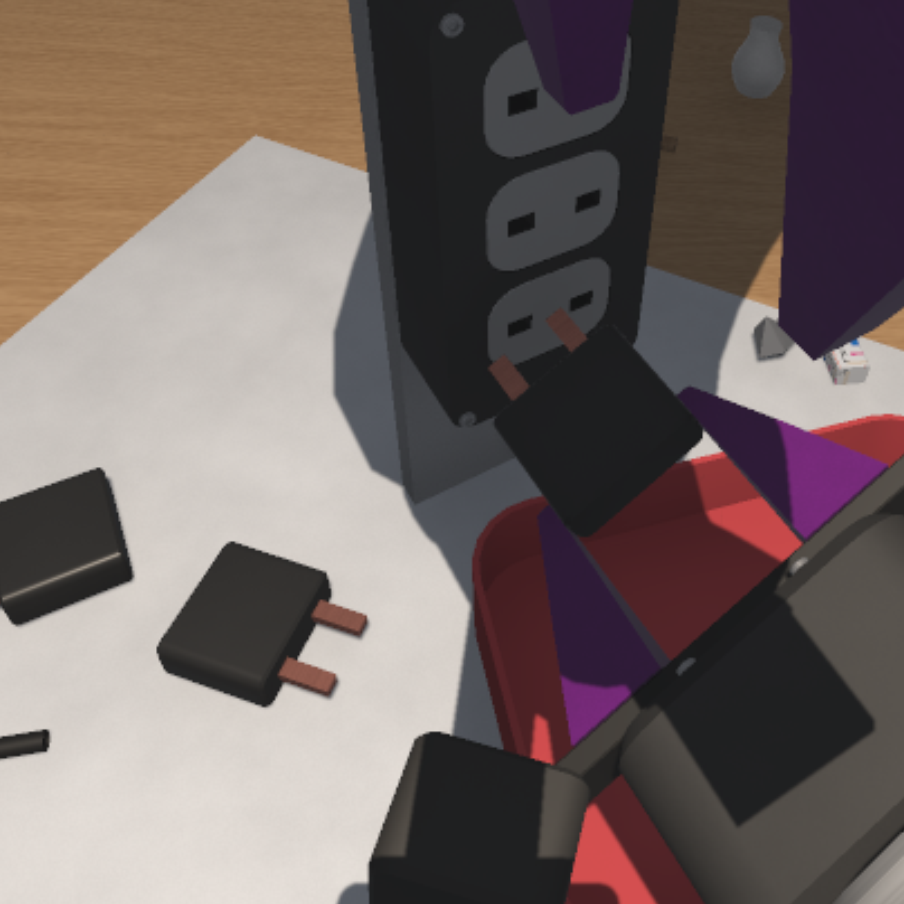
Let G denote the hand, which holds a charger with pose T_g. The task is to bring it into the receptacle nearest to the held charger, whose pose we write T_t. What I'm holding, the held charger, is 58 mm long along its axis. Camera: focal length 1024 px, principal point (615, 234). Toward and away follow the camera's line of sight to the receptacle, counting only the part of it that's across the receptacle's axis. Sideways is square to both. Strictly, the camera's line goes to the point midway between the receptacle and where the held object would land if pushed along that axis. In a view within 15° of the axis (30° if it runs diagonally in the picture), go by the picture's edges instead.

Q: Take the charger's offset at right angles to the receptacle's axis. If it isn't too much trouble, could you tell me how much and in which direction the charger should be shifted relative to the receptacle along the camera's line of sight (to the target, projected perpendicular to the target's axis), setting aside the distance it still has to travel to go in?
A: 5 mm away from the camera
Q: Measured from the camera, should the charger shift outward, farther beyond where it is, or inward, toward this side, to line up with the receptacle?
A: Outward
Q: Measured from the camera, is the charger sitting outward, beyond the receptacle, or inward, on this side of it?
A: Inward
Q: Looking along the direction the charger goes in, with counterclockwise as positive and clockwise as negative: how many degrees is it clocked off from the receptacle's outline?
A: 27°
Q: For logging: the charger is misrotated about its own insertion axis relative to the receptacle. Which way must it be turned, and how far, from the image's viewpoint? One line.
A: clockwise 27 degrees
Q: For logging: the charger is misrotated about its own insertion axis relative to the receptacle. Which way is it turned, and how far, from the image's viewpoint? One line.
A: counterclockwise 27 degrees
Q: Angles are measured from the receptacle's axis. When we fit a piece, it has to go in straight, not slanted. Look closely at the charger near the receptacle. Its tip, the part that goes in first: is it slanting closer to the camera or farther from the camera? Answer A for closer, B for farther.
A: A
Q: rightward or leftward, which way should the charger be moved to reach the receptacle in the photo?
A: rightward
